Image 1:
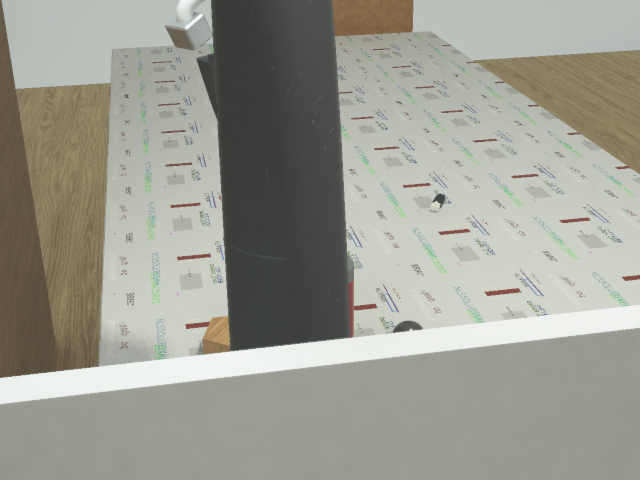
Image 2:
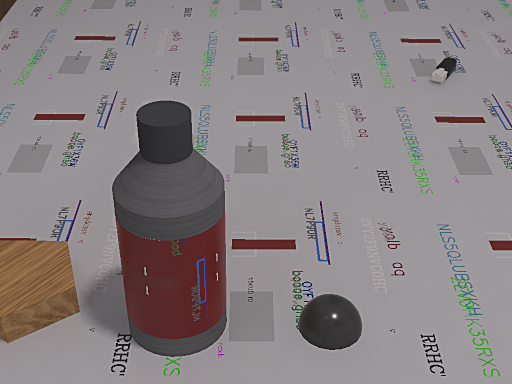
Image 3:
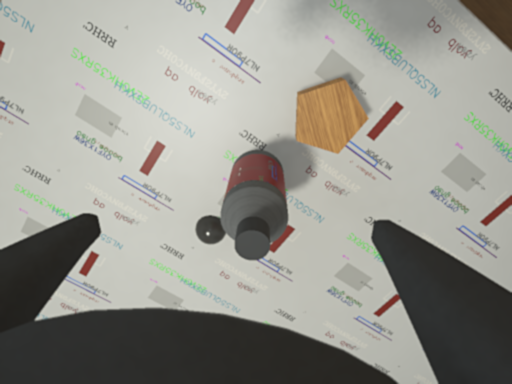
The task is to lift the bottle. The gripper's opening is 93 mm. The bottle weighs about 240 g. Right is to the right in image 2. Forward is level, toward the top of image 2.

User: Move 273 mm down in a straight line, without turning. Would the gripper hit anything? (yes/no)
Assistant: yes
